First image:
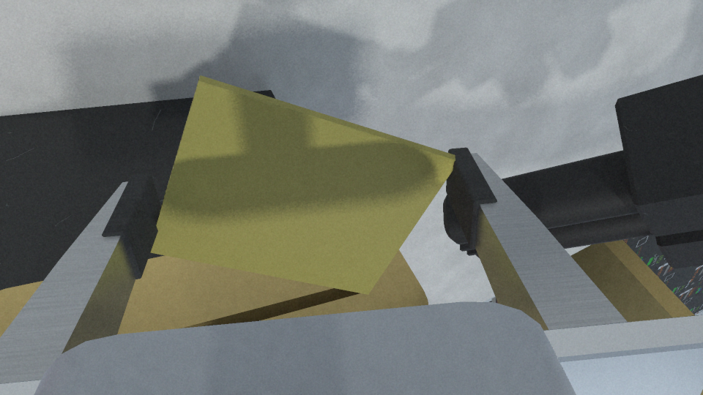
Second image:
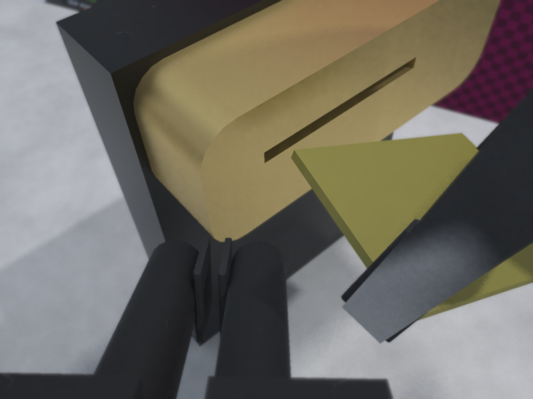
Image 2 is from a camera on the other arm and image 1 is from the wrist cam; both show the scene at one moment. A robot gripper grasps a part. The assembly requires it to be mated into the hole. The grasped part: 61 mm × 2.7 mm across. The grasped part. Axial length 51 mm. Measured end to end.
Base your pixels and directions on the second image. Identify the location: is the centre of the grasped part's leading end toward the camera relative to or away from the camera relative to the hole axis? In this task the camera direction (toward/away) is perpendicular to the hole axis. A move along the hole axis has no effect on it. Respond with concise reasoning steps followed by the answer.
The second image: leading end at (384, 143), hole at (345, 106)
The first image: leading end at (266, 271), hole at (260, 313)
Let g be the gap along the axis, d the offset away from the second image's camera, and s the offset downward in the second image
s ≈ 2.4 mm
In the second image it looks 14.9 mm out along the axis: 0.88 g + 0.48 d = 14.9
In the first image it looks 0.3 mm across the axis (right is positive): -0.89 d + 0.45 s = 0.3
Solving: g = 16.5 mm, d = 0.9 mm
Answer: Away

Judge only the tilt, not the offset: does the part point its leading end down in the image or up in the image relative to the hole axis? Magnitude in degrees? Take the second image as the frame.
Up, 11°

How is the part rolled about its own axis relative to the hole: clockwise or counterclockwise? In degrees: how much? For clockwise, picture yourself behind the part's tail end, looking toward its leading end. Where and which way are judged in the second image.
Clockwise, 18°

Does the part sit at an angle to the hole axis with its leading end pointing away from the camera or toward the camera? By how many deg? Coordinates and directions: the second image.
Away, 10°
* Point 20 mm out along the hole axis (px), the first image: (265, 271)
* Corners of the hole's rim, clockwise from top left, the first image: (145, 337), (355, 282), (360, 293), (147, 351)
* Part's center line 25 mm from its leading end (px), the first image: (298, 205)
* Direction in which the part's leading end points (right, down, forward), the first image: [-0.41, 0.72, 0.56]
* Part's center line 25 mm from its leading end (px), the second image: (438, 206)
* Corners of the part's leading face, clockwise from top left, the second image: (293, 149), (461, 132), (457, 139), (290, 157)
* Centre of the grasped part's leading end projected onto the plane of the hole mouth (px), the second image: (341, 114)
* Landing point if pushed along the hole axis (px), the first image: (262, 306)
